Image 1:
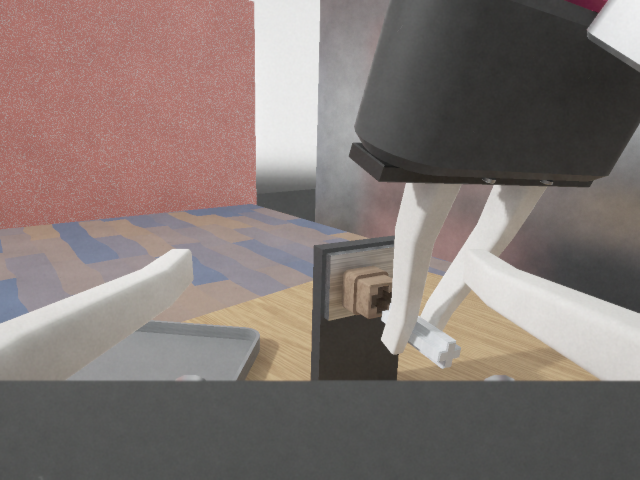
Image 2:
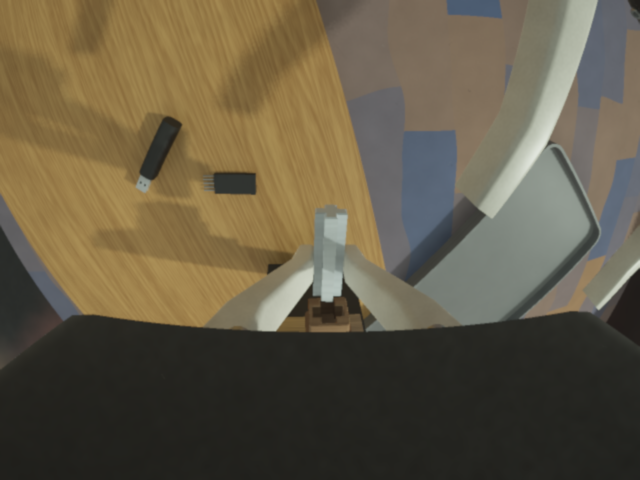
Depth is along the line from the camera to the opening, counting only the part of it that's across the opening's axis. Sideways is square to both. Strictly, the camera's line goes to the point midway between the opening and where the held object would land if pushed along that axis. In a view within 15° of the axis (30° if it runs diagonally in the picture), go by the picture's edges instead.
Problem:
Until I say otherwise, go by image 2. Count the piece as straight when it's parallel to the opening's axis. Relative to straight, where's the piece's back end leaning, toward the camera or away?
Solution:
It's leaning away from the camera.
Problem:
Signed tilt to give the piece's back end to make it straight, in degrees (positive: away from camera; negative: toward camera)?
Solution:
-3°
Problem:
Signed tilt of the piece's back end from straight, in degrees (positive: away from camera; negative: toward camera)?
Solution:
+3°
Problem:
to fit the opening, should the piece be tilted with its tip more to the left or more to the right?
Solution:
right
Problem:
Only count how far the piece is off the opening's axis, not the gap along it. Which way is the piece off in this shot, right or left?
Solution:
It's off to the left.
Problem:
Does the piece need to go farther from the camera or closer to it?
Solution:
Closer to the camera, by 5 mm.
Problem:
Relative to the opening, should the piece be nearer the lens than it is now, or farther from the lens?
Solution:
Nearer
